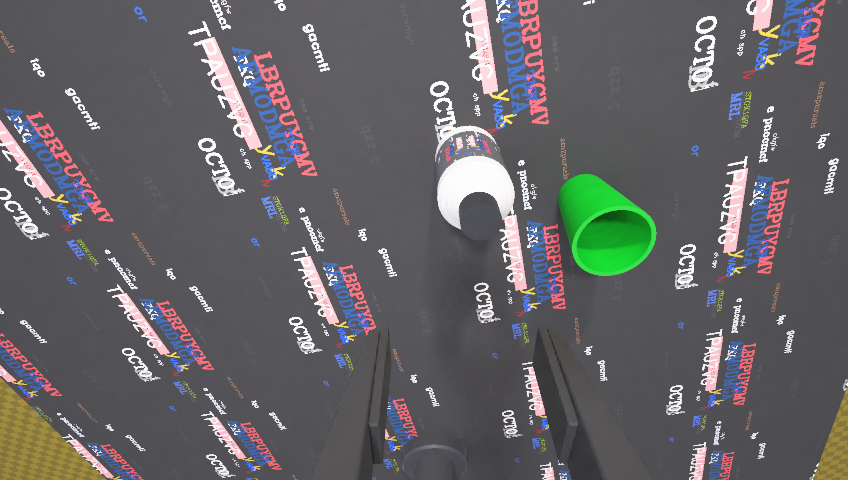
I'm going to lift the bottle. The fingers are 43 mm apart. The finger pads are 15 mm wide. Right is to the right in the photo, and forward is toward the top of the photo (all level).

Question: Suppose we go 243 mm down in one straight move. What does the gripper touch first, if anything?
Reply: Nothing
